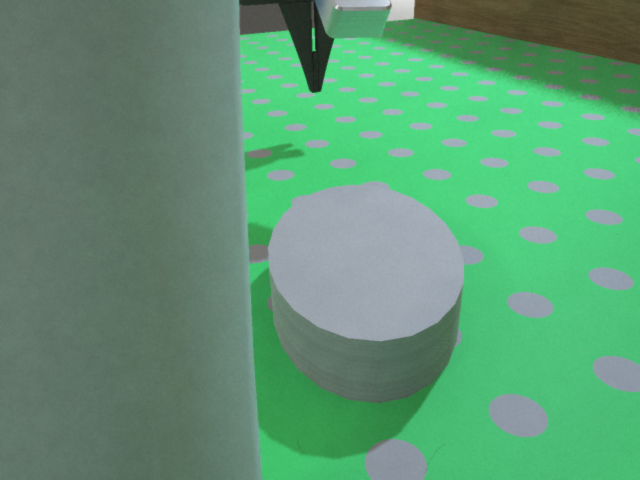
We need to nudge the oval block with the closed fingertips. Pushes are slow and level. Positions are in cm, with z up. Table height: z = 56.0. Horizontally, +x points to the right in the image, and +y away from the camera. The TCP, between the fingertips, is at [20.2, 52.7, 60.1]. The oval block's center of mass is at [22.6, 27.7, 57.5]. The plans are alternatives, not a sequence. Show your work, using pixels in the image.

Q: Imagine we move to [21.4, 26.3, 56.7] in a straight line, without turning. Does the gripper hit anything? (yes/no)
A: Path of the gripper's tip: [315, 91] to [338, 303]
Height above the table: 4.1 cm to 0.7 cm
After 18.0 cm, a finger hits the oval block at [333, 187].
Answer: yes

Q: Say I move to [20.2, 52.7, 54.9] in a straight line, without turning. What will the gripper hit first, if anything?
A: Path of the gripper's tip: [315, 91] to [317, 149]
Height above the table: 4.1 cm to -1.1 cm
After 4.2 cm, a finger hits the table at [319, 139].
Answer: The table
